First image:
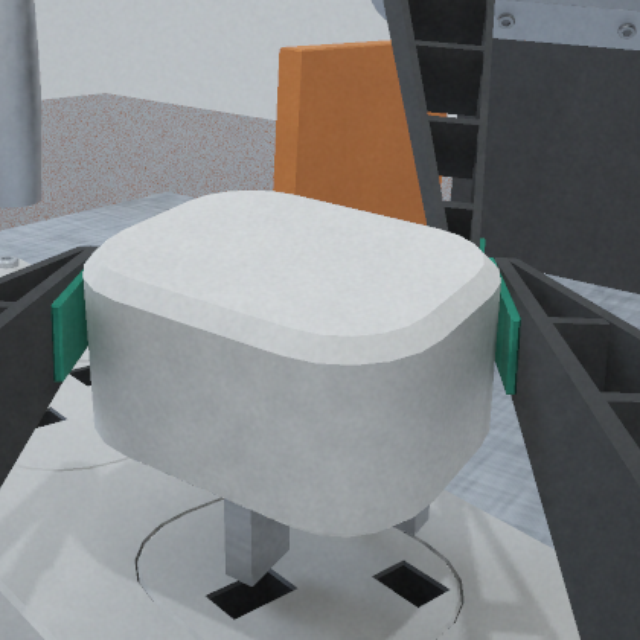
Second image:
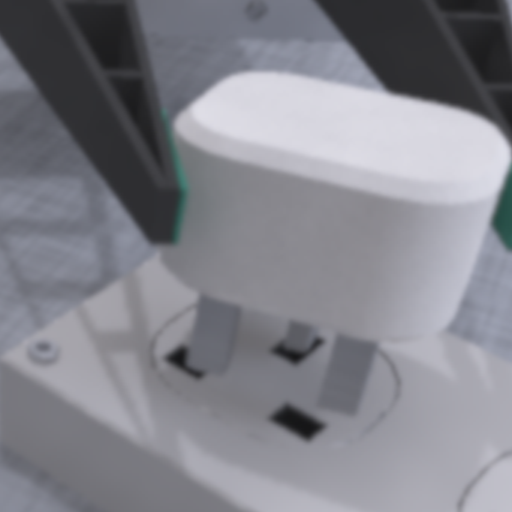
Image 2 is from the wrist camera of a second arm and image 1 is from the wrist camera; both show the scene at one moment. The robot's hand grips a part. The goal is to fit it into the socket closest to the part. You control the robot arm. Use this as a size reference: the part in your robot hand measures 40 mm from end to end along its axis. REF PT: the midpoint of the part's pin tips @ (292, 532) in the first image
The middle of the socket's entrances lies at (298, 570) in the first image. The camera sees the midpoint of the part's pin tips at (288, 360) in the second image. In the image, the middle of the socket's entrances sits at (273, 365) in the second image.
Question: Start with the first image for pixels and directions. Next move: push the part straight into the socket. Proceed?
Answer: No. Swing the part's back end 2 degrees right and 7 degrees farther from the camera, pivoting on its leading end. Roll it 16 degrees clockwise, as seen from its back end. Shift the part 1.0 mm right and 3.1 mm closer to the camera. Then slide it straight in.
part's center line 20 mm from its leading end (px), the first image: (292, 399)
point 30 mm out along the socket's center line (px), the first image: (310, 351)
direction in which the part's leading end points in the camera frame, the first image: [-0.02, 0.94, 0.34]
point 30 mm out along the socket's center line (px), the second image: (311, 210)
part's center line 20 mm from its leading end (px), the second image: (315, 250)
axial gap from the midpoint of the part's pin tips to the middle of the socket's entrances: 3.5 mm
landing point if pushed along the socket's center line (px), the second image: (284, 376)
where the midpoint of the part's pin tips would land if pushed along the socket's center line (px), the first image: (291, 555)
